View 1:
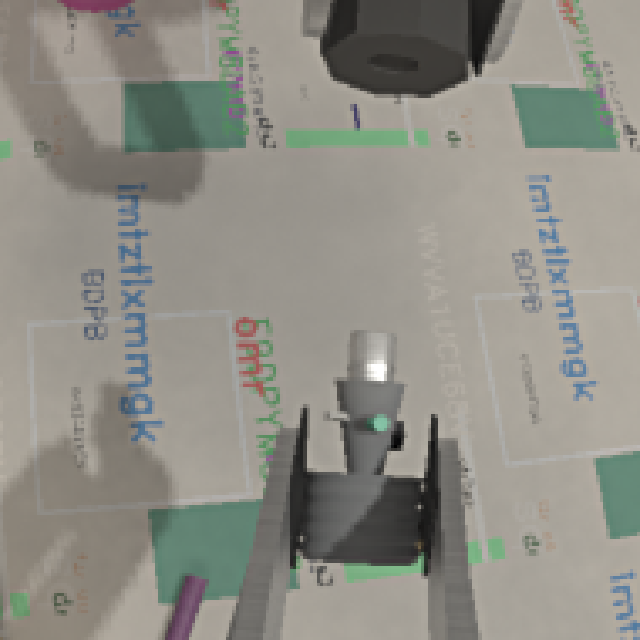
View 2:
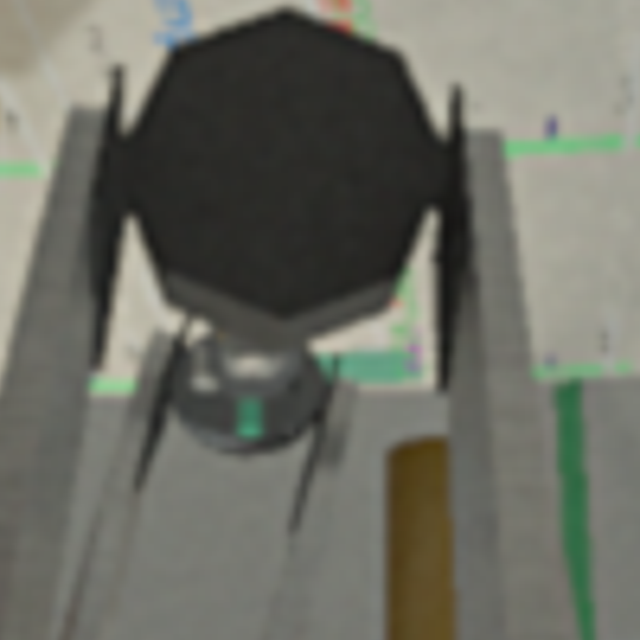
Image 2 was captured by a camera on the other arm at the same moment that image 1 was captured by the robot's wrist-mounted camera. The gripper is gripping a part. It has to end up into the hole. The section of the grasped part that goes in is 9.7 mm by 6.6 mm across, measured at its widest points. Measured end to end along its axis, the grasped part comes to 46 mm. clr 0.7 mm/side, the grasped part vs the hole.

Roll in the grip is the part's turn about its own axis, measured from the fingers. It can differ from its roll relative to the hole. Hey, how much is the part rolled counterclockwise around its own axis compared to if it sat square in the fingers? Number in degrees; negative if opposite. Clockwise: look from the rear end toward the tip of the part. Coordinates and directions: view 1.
-14
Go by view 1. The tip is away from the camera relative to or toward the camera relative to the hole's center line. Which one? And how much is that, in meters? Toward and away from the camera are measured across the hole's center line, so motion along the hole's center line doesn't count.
0.0000 m
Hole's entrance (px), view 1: (394,64)
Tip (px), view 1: (373,333)
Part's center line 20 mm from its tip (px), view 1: (367,431)
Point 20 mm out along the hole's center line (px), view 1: (387,146)
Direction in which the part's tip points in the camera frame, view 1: [0.06, -0.98, 0.16]
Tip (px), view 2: (253,341)
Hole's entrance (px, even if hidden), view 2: (270,217)
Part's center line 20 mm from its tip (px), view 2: (250,370)
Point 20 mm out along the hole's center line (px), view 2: (264,265)
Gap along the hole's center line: 0.0608 m
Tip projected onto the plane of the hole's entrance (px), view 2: (269,216)
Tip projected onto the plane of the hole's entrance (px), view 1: (393,64)
